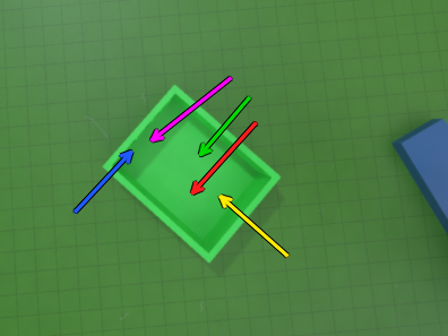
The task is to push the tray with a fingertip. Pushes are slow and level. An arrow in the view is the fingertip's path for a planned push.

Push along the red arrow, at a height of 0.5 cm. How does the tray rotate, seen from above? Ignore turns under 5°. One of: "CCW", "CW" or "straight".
CW
